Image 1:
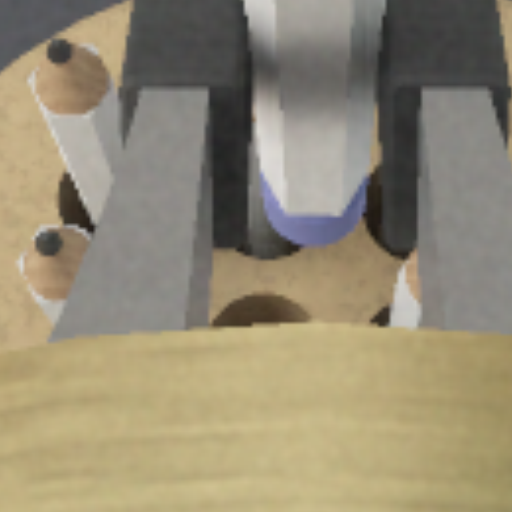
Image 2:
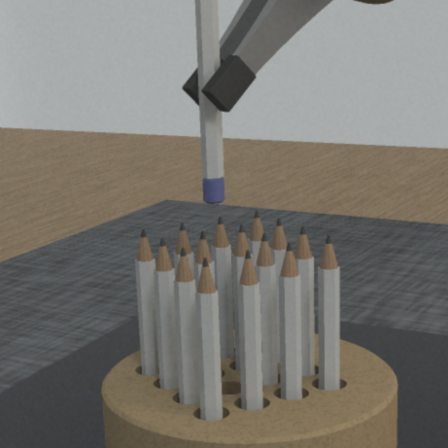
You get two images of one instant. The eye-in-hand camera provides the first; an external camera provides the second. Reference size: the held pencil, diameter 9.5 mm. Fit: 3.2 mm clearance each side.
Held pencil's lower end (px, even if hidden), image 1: [314, 198]
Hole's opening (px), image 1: [263, 352]
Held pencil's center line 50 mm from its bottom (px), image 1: [314, 36]
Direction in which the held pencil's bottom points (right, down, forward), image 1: [0.00, 0.30, 0.95]
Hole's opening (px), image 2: [229, 387]
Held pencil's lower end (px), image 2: [214, 202]
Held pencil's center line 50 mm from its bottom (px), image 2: [209, 87]
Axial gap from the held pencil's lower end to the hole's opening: 86.4 mm
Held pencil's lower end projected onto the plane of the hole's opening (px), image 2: [220, 383]
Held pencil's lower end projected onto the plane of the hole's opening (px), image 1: [314, 347]
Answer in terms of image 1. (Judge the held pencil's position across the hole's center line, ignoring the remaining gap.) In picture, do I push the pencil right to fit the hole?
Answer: No
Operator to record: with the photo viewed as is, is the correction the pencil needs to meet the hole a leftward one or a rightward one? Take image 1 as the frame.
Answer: Leftward
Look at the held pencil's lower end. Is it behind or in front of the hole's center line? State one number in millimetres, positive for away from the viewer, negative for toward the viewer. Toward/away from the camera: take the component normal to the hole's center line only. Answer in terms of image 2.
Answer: +5.5
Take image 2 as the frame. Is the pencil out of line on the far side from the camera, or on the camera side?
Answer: On the far side from the camera, 5.5 mm.
